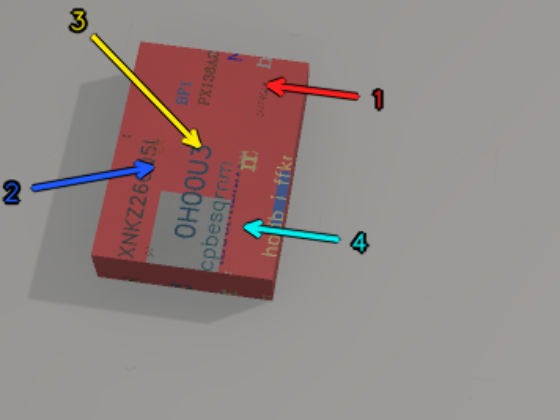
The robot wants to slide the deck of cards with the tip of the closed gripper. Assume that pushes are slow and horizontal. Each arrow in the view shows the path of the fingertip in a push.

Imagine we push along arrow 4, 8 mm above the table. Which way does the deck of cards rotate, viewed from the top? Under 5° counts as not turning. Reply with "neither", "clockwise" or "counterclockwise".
clockwise
